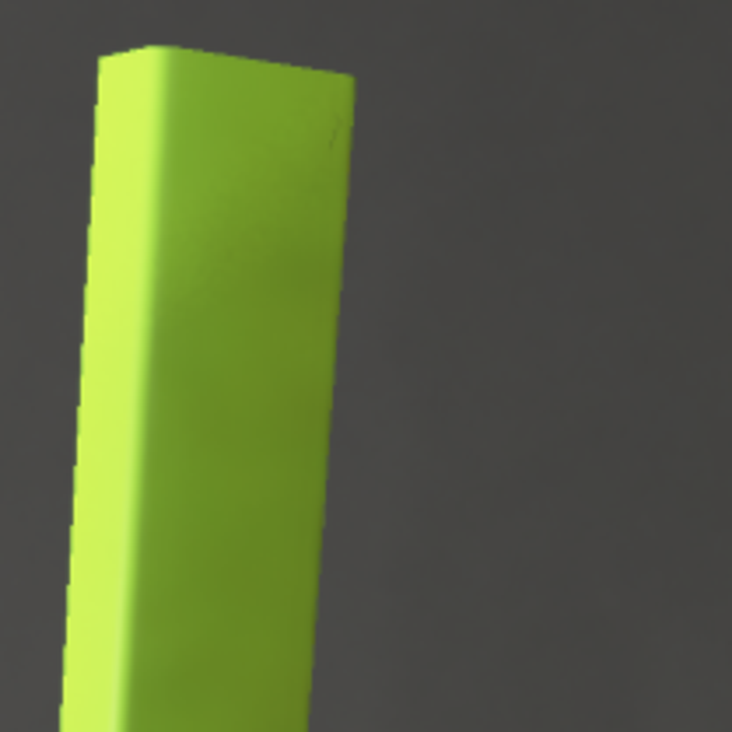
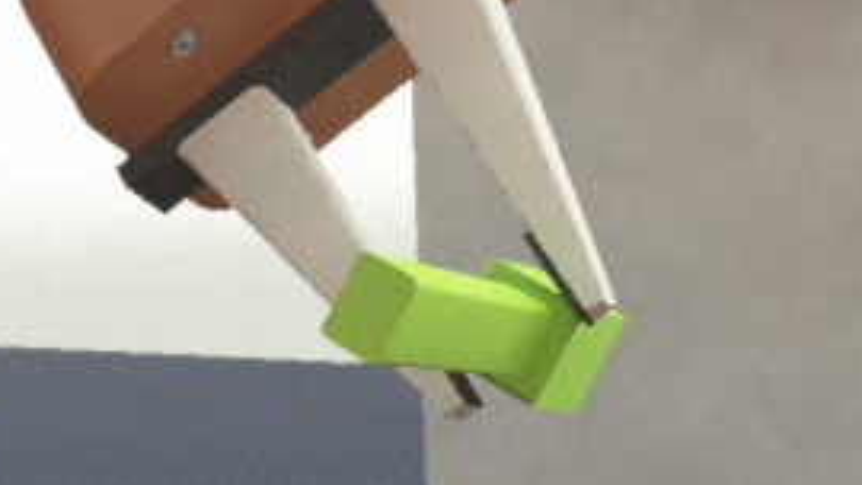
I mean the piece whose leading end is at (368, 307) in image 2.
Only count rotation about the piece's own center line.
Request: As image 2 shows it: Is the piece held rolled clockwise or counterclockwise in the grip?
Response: Counterclockwise
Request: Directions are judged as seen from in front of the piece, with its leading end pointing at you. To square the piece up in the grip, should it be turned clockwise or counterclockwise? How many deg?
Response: 24° clockwise
